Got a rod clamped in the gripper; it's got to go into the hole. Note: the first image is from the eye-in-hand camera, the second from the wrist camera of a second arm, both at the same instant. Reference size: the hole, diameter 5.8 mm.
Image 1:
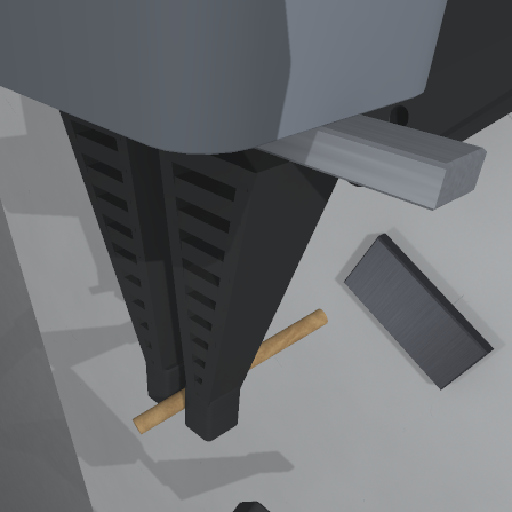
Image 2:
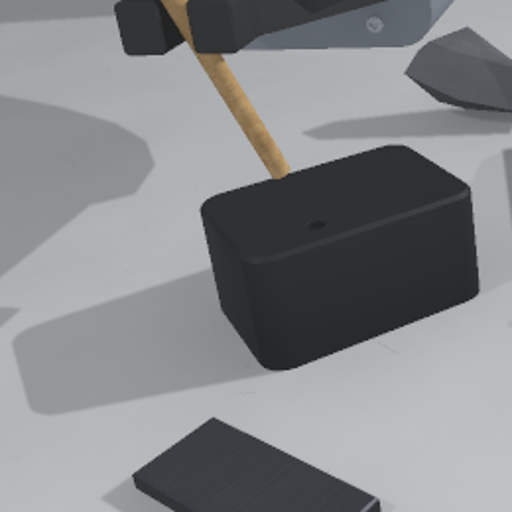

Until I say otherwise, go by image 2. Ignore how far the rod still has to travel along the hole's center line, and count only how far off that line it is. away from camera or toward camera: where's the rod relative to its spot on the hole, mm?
toward camera, 42.6 mm
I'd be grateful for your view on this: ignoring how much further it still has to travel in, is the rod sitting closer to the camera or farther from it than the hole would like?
closer
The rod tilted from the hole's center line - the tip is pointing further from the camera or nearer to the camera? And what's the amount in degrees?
further, 10°
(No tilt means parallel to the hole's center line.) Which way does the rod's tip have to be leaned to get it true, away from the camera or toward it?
Toward
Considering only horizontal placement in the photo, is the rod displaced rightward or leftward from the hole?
It's displaced leftward.
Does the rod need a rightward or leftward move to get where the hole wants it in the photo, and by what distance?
Rightward, 6.6 mm
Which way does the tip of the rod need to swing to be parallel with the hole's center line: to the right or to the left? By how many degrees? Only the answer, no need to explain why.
left, 18°
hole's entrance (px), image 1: (398, 117)
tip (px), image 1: (322, 316)
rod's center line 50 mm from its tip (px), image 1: (170, 406)
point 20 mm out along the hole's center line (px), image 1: (352, 133)
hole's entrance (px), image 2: (315, 224)
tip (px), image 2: (281, 172)
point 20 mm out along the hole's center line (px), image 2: (305, 162)
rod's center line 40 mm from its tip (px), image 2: (195, 34)
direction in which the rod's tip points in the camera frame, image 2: [0.35, 0.75, 0.57]
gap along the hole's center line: 35.9 mm
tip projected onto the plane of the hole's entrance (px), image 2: (303, 301)
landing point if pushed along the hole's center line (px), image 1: (396, 274)
